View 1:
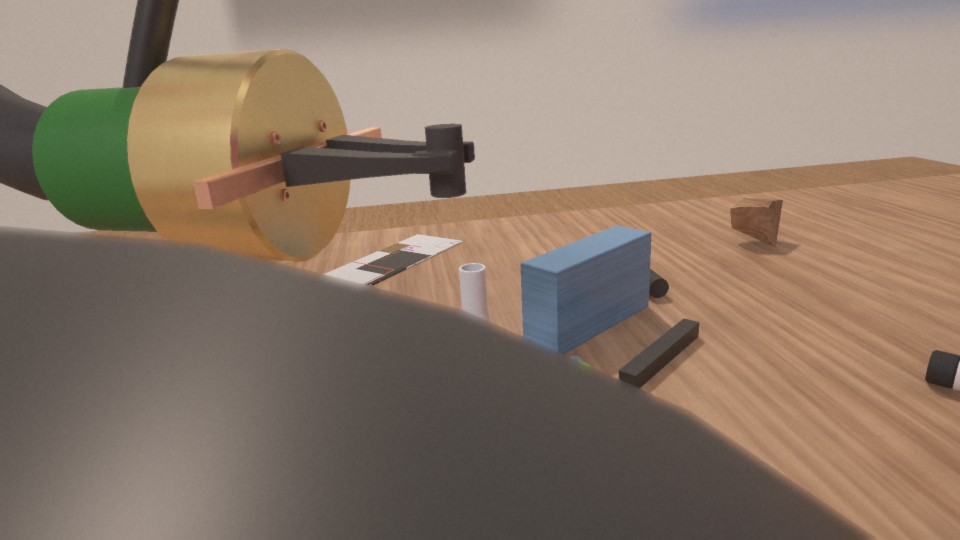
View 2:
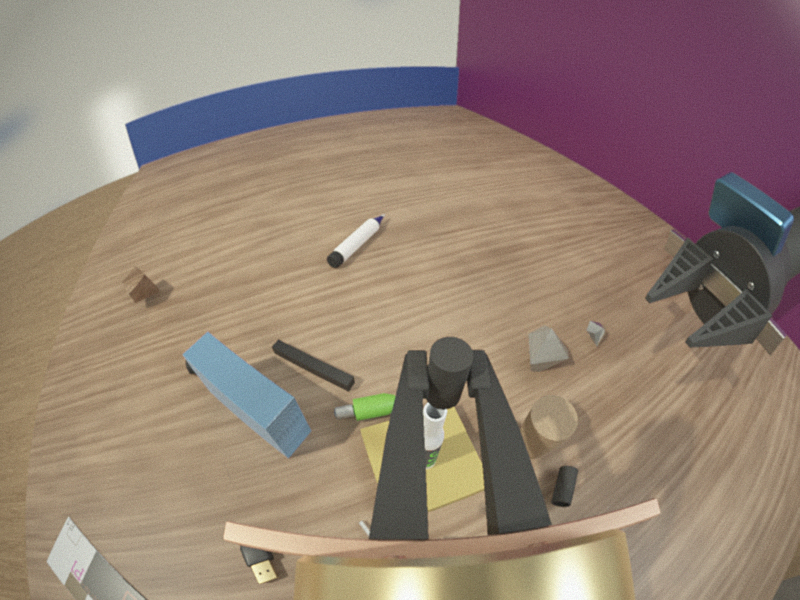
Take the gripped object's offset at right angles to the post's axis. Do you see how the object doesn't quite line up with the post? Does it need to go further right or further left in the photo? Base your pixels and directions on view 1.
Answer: It needs to go further right.

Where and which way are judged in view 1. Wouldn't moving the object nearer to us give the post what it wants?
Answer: Yes
